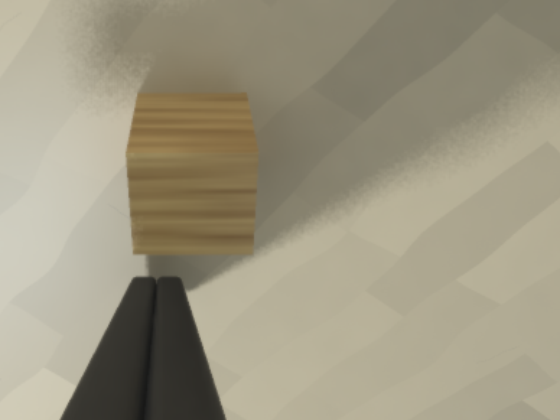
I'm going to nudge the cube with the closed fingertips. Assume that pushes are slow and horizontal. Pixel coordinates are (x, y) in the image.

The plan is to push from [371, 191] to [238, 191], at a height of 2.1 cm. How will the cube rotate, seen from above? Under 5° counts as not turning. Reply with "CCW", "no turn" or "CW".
no turn

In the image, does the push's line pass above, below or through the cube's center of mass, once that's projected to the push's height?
Through it

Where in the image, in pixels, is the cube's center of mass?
[192, 169]
